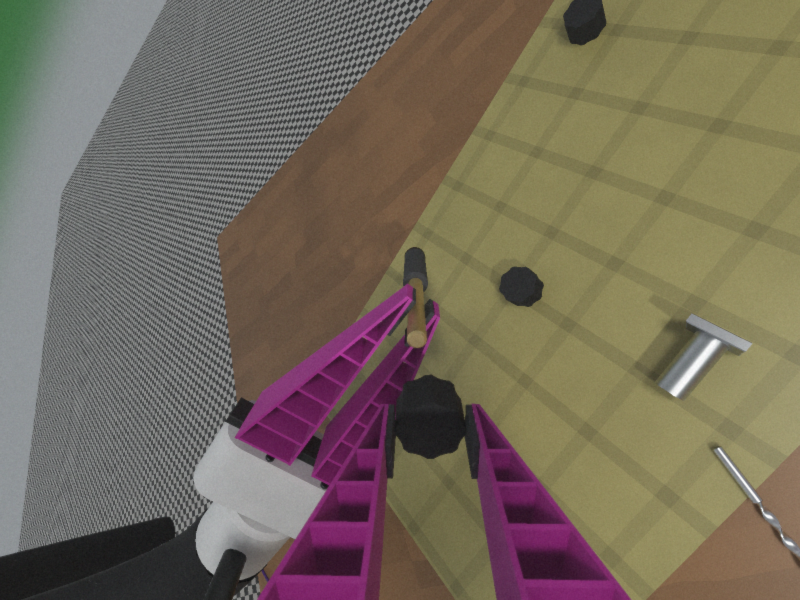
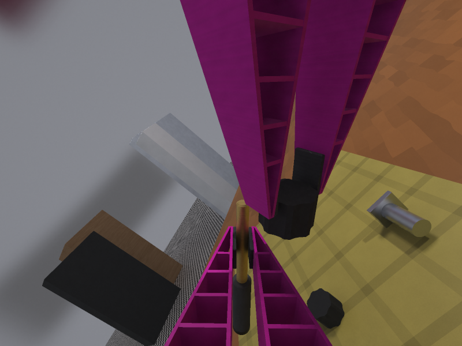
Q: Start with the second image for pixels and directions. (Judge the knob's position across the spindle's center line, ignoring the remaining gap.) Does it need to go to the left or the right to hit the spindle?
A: left

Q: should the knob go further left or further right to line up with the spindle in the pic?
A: further left

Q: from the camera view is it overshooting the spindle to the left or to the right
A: to the right

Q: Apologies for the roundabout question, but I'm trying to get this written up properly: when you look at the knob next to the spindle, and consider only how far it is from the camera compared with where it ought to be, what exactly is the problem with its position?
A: It's too close to the camera

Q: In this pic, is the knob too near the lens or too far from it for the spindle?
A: Too near

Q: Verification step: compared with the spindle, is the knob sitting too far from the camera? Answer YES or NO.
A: NO
